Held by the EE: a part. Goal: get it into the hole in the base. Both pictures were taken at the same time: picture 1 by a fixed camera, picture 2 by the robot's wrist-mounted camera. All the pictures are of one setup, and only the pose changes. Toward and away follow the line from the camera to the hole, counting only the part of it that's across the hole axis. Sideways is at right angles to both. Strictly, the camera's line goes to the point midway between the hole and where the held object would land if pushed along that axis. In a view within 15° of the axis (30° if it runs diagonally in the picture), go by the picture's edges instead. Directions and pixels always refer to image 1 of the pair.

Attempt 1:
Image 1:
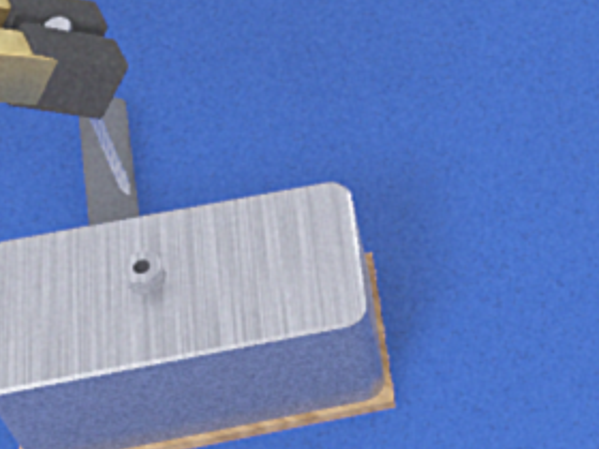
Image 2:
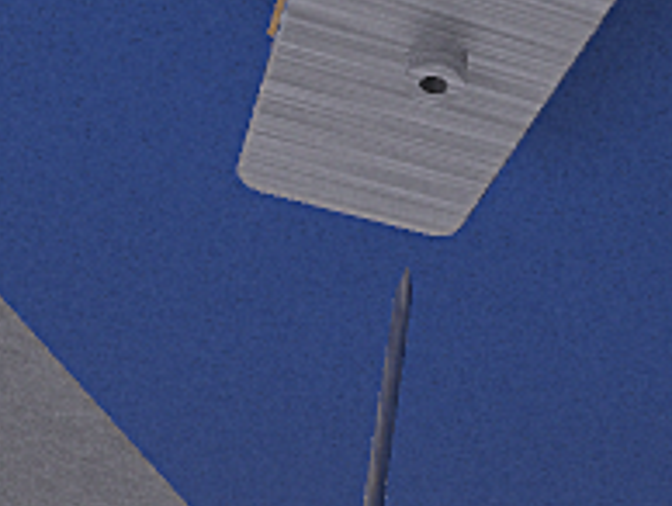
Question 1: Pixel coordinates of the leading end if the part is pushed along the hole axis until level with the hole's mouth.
(157, 261)

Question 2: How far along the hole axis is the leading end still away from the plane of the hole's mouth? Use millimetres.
27.7 mm

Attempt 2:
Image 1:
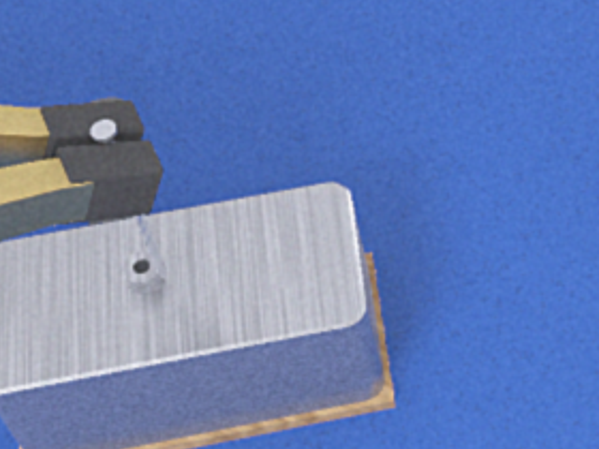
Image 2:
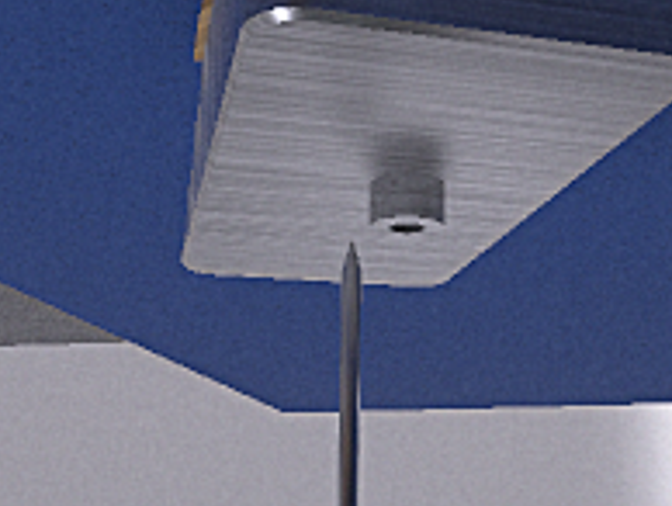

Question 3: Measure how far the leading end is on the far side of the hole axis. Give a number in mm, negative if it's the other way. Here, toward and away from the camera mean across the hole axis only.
-6.7

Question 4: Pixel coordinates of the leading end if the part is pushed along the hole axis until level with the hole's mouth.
(166, 280)

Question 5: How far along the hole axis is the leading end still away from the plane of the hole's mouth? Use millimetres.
0.5 mm

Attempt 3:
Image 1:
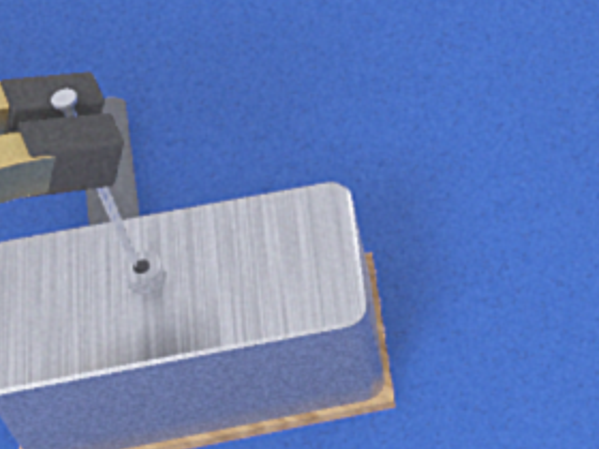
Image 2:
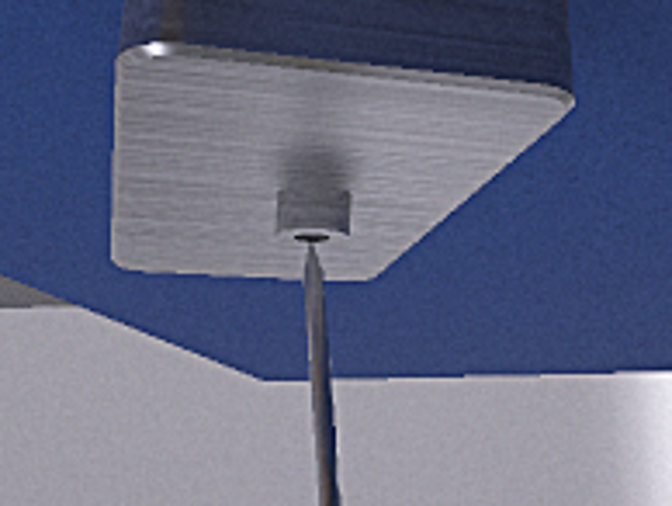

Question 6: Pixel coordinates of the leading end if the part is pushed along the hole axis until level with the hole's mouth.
(136, 268)

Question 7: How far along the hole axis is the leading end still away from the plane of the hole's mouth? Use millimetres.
0.9 mm
